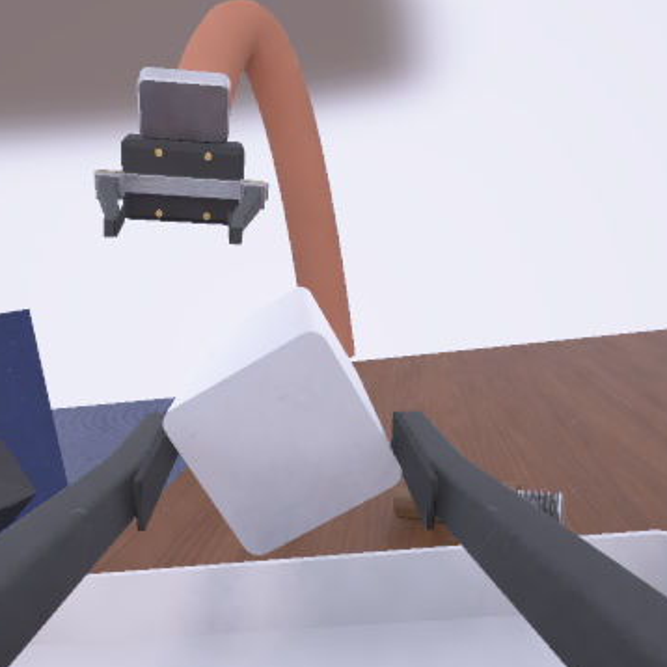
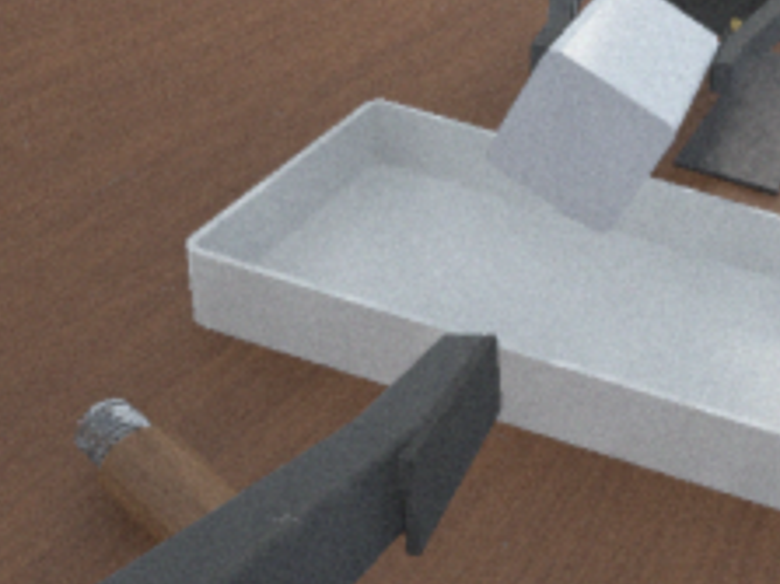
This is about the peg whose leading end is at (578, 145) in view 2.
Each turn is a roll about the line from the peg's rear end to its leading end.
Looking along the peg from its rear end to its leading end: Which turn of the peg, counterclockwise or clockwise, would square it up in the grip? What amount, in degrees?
Clockwise, 30°

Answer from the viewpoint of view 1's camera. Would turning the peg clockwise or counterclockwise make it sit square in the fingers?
Clockwise

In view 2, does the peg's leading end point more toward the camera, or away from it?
Toward

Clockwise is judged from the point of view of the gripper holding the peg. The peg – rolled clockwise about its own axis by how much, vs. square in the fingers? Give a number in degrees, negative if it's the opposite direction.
-30
